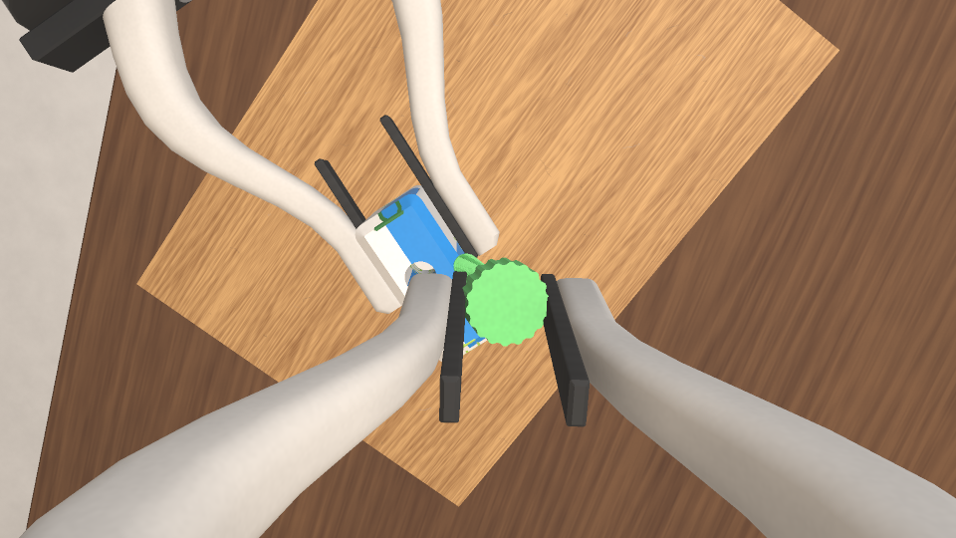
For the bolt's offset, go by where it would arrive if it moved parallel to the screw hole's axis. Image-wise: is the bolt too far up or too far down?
Too far up
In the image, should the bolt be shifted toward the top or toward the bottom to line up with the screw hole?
Toward the bottom
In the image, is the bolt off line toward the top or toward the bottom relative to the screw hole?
Toward the top
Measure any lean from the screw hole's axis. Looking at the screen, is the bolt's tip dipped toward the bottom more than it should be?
Yes
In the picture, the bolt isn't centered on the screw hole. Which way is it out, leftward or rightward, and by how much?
Rightward, 9 mm
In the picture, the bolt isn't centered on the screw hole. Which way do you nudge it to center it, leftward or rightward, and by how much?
Leftward, 9 mm
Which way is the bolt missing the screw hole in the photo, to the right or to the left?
It's missing it to the right.
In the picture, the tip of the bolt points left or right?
left
